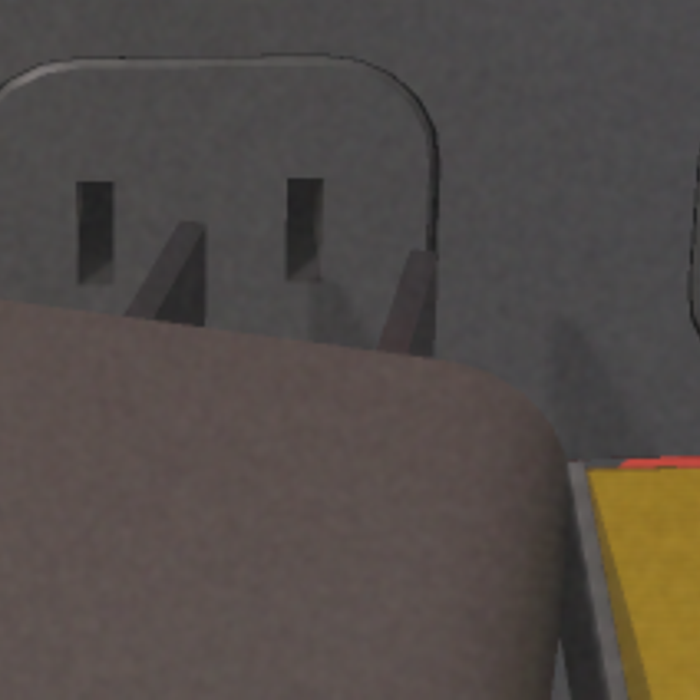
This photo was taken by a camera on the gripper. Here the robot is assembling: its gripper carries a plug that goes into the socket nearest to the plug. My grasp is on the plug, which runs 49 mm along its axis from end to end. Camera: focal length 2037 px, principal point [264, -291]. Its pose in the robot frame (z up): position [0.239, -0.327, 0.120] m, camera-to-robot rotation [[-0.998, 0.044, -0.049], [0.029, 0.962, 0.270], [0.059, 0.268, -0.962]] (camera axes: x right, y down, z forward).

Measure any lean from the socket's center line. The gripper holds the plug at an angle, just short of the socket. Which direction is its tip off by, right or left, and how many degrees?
Right, 16 degrees
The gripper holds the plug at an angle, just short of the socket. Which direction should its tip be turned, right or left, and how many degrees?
Left, 16 degrees
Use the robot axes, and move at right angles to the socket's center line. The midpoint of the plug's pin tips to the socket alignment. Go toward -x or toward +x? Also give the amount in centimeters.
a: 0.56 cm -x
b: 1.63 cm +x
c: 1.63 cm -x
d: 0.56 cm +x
d
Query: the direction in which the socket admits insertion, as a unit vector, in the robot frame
[0.00, 0.00, -1.00]
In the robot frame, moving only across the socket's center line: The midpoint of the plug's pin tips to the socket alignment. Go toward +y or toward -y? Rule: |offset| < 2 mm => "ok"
+y
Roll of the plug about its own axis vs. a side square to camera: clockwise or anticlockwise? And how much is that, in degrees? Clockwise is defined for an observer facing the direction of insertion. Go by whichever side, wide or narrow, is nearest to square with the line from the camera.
anticlockwise, 20°
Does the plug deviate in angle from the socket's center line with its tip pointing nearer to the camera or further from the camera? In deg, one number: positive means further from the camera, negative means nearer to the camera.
5
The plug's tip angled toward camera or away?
away
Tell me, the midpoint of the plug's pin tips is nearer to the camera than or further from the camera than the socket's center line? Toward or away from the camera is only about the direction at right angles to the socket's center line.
nearer
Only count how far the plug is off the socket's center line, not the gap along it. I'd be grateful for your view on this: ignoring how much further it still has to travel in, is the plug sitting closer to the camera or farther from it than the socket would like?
closer
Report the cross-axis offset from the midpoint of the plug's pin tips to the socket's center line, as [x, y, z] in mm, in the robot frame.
[5.6, 3.8, 0.0]
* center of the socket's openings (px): [200, 232]
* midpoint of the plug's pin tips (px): [307, 286]
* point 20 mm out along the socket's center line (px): [211, 433]
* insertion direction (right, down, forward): [-0.06, -0.27, 0.96]
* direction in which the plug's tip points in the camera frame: [0.23, -0.21, 0.95]
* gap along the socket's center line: 1.29 cm
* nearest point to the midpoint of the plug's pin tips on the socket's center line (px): [207, 353]
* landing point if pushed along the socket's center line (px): [290, 171]
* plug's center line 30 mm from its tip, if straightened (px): [367, 690]
